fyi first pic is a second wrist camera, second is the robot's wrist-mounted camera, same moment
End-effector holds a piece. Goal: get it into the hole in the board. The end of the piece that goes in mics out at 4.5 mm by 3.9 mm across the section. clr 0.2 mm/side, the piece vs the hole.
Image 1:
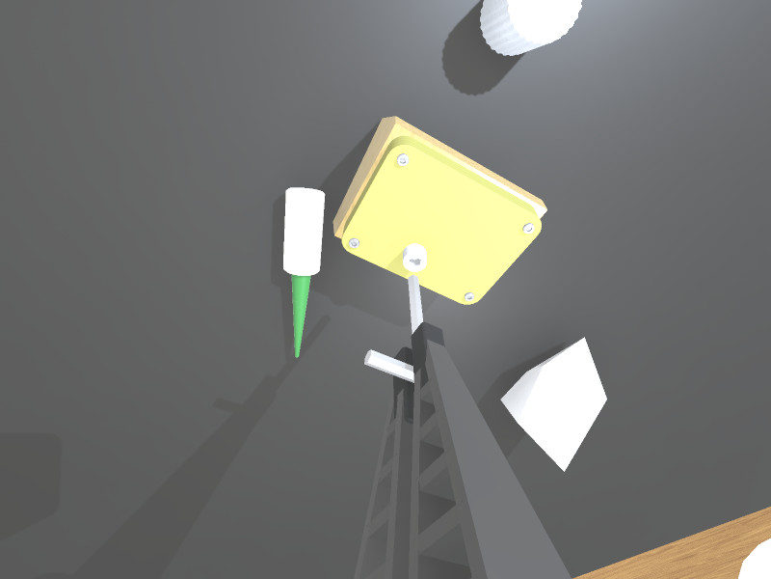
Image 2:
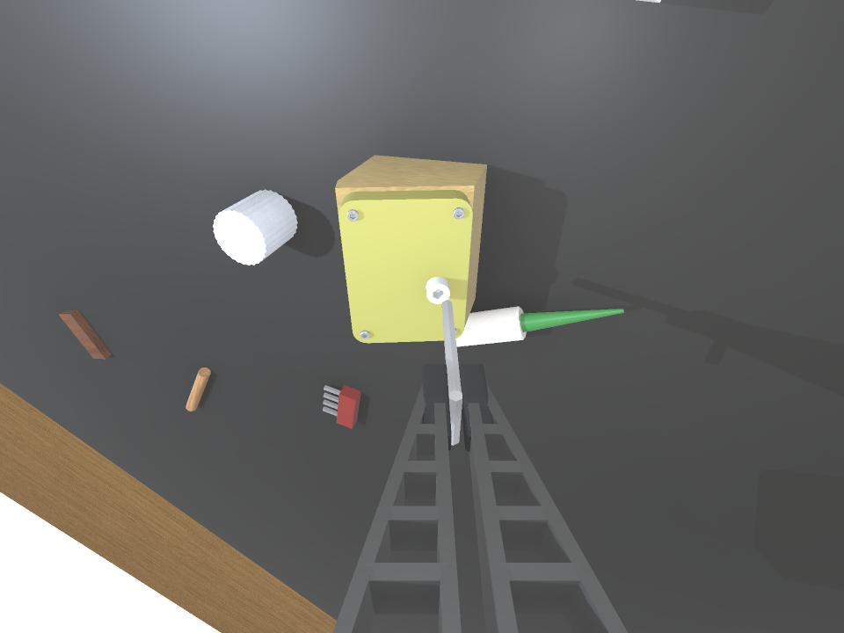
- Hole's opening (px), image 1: [415, 262]
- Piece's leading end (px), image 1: [413, 279]
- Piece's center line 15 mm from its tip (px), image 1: [415, 302]
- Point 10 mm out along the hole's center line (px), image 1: [415, 277]
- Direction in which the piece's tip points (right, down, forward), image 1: [0.00, -0.58, 0.81]
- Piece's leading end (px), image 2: [446, 304]
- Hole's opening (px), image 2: [438, 294]
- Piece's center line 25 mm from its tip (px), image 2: [450, 344]
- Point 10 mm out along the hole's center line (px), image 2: [440, 308]
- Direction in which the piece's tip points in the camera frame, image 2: [0.00, -0.58, 0.81]
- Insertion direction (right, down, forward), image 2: [-0.05, -0.58, 0.81]
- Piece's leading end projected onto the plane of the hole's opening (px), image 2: [445, 293]
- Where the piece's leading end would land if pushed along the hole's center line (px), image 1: [412, 267]
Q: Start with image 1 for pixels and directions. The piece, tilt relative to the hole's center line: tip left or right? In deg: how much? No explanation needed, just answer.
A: 2° left
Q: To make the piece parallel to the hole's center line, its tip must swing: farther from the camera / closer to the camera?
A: Closer
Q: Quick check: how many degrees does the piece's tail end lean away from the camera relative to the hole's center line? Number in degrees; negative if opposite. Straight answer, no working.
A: -2
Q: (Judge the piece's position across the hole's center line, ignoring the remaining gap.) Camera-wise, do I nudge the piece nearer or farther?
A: nearer
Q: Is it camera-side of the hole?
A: No.
